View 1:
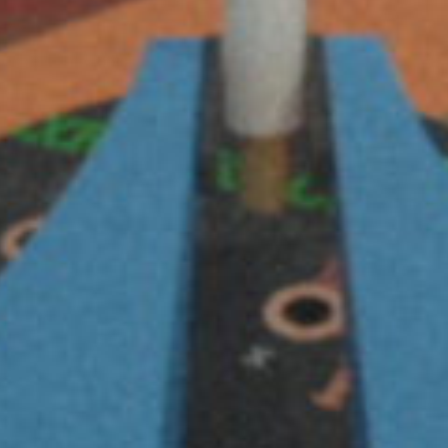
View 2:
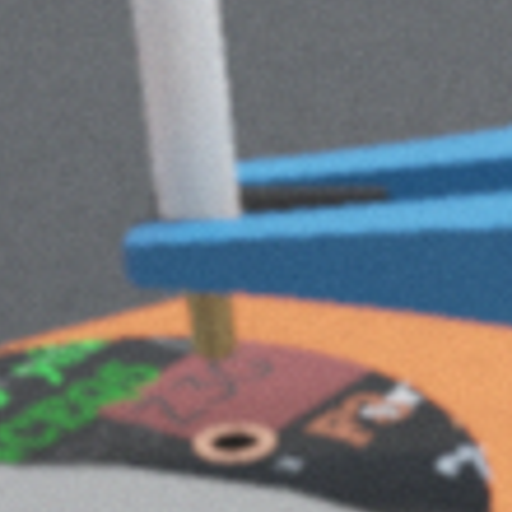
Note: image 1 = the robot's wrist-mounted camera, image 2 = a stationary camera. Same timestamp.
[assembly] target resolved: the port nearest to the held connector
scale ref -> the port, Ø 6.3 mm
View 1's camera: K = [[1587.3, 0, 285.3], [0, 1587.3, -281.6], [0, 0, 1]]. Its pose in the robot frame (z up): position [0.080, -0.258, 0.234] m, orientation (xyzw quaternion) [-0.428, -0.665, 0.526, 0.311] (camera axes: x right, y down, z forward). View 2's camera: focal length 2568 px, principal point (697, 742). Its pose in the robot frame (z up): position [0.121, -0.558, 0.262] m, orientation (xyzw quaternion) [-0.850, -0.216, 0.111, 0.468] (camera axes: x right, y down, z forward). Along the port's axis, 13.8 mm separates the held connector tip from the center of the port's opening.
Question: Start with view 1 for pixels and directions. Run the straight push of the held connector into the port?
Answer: No. Tilt the held connector's rear end 2.1° left, pivoting on its tip. Shift the held connector 4 mm right. Then guide it straight in.
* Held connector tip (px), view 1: (264, 205)
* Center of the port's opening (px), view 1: (307, 311)
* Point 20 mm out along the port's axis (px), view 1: (301, 156)
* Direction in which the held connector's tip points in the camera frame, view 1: [0.00, 0.97, 0.22]
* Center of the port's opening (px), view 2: (234, 442)
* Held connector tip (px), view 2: (216, 353)
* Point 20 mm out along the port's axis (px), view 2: (220, 290)
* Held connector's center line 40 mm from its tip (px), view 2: (176, 16)
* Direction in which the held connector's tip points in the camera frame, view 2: [0.02, 0.86, 0.51]
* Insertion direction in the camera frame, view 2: [-0.01, 0.84, 0.54]
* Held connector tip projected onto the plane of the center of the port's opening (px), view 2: (225, 458)
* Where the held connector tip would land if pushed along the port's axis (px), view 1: (268, 311)
